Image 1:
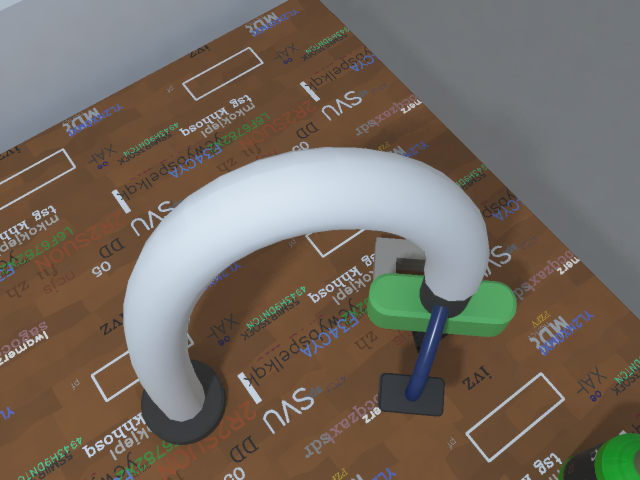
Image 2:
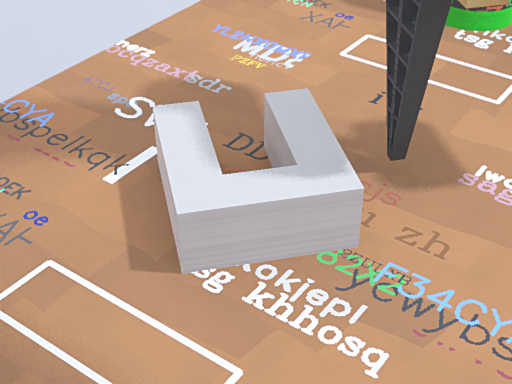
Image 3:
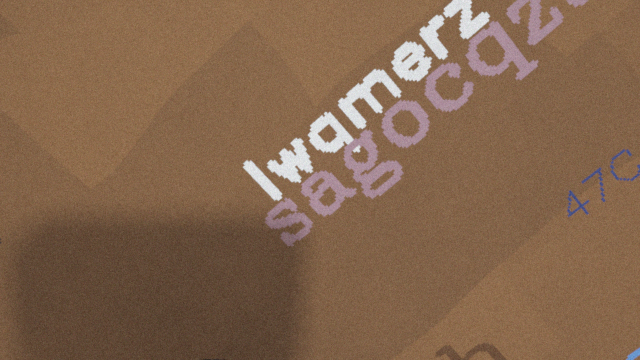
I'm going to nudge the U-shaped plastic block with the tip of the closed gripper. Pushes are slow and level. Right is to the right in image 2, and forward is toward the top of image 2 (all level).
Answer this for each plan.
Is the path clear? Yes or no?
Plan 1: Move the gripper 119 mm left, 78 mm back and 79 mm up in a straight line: No
